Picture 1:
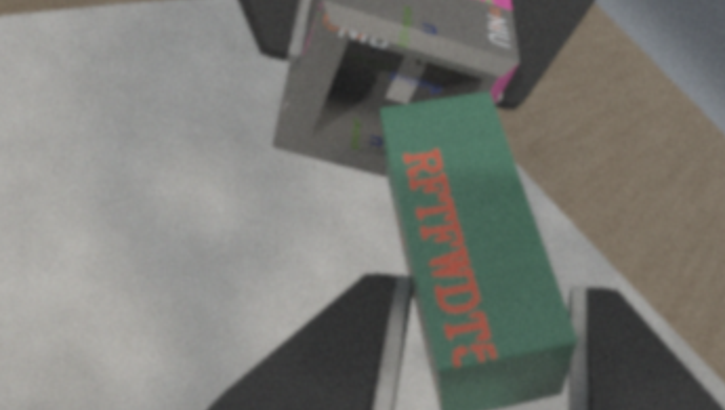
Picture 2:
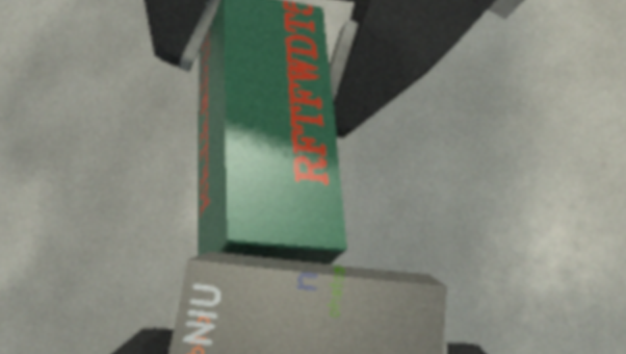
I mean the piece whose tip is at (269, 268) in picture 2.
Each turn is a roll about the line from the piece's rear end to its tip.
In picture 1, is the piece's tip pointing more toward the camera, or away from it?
Away
